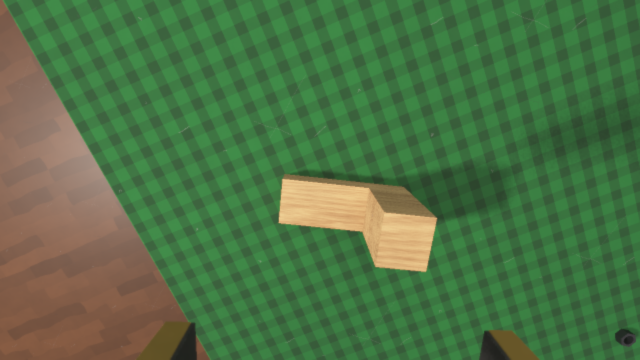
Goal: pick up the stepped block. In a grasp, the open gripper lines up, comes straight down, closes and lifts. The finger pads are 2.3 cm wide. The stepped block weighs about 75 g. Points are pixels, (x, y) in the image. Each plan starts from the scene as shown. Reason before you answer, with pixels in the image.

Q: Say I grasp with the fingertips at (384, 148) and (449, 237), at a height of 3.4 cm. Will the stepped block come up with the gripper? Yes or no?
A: Way in: clear.
The fingers overlap it by 4.1 cm from their tips.
They only catch its edge, so the first finger pushes it aside.
Answer: No

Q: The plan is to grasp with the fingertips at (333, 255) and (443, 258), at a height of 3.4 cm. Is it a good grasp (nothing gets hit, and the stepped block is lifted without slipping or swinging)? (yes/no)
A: Way in: clear.
The fingers overlap it by 4.1 cm from their tips.
They only catch its edge, so the first finger pushes it aside.
Answer: no

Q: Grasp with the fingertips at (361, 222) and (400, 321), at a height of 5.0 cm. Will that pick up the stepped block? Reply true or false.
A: Way in: a finger hits the stepped block at (384, 230).
Answer: false

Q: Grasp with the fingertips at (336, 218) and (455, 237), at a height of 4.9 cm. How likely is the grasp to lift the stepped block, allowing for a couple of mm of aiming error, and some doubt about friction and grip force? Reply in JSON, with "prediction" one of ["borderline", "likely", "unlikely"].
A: Way in: clear.
The fingers overlap it by 2.5 cm from their tips.
Width at the pads: 3.2 cm
Once gripped, the pads press on it head-on.
Weight: about 75 g
Center of mass: (367, 214), 1.6 cm horizontally from the middle of where it's gripped
The pads can hold that.
Answer: {"prediction": "likely"}

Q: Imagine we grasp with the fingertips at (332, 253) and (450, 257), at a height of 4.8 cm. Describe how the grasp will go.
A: Way in: clear.
The fingers overlap it by 2.7 cm from their tips.
Width at the pads: 3.1 cm
Once gripped, the pads press on it head-on.
Weight: about 75 g
Center of mass: (367, 214), 2.3 cm horizontally from the middle of where it's gripped
The pads can hold that.
Answer: It's held firmly, and lifts cleanly.

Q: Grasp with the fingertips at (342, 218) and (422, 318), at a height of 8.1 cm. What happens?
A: Way in: clear.
Between the pads: nothing. They close 0.6 cm short of it.
Answer: The fingers miss it, and close on air.
